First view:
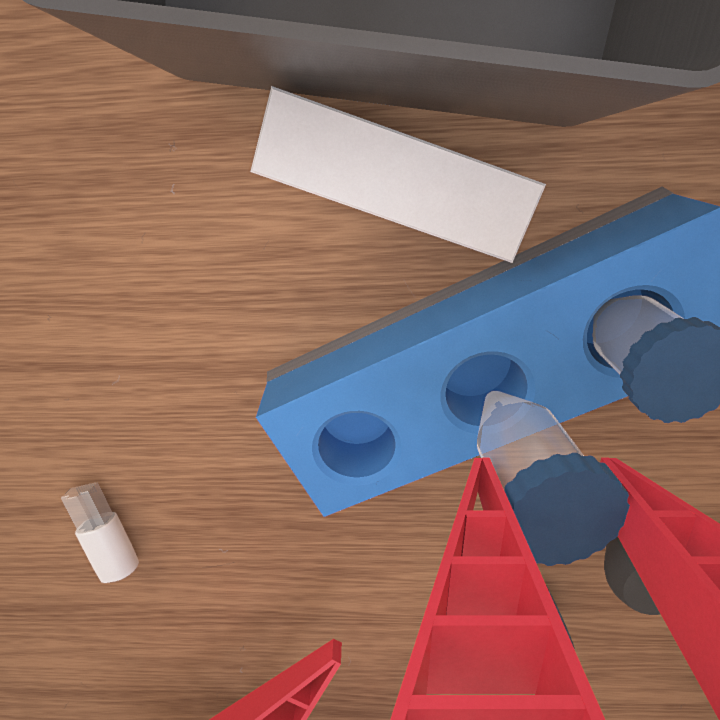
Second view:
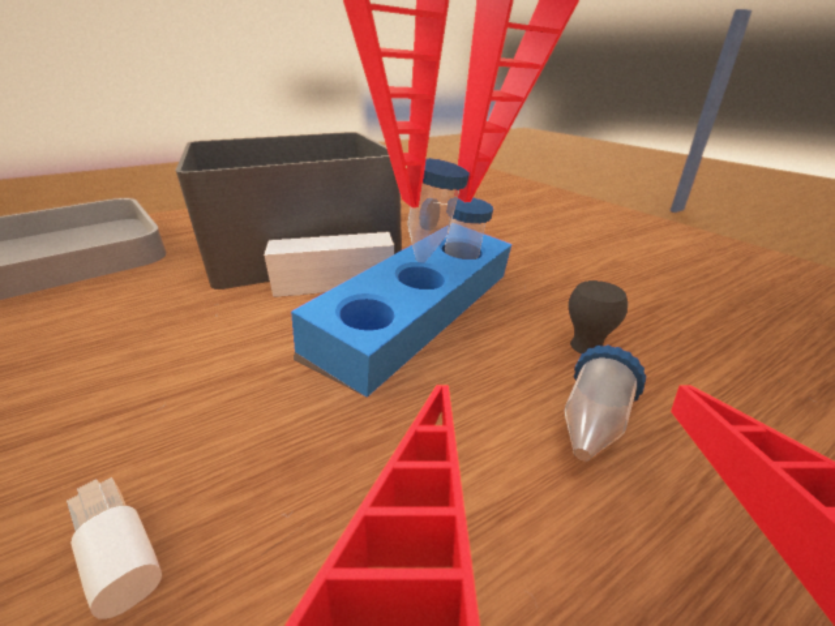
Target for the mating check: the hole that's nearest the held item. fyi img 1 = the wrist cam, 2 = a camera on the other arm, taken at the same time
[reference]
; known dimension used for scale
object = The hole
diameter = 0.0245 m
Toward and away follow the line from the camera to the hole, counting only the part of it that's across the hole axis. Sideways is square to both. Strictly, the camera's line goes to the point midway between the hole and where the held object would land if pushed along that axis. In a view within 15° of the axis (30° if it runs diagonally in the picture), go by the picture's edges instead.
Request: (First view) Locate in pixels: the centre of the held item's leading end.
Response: (494, 398)

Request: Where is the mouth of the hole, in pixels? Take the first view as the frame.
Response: (487, 394)

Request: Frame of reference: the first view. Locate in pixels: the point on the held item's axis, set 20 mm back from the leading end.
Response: (519, 440)

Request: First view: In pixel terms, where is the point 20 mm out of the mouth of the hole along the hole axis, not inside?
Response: (504, 431)

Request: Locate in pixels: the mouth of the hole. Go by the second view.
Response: (421, 275)

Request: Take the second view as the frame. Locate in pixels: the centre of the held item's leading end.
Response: (420, 260)

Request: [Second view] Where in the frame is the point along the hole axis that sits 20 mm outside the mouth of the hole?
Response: (426, 240)

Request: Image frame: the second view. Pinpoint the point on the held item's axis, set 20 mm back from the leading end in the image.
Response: (428, 224)

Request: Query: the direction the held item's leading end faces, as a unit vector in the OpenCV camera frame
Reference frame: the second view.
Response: [-0.19, 0.80, 0.56]

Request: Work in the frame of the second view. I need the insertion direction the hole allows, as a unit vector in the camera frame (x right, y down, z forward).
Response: [-0.10, 0.81, 0.58]

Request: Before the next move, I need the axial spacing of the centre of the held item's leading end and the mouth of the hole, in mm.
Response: 7.3 mm

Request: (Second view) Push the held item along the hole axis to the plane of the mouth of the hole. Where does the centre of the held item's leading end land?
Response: (419, 272)

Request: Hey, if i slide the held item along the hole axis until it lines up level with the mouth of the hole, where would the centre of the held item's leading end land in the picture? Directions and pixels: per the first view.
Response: (488, 386)

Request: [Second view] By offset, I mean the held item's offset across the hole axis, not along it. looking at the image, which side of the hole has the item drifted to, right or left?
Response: left

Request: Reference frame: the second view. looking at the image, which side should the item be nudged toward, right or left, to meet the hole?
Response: right

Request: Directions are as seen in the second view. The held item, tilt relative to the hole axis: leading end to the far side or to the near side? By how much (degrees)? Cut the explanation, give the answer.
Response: Near side, 1 degree

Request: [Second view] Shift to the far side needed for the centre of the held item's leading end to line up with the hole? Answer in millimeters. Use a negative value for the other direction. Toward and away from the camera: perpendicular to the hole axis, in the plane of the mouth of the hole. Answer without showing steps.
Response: -2.2

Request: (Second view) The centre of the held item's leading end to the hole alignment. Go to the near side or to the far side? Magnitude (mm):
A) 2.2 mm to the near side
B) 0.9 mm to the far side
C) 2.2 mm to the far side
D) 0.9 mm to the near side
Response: A

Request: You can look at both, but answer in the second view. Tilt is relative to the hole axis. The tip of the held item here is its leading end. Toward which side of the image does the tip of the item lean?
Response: Left

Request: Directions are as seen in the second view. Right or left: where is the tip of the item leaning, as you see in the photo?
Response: left
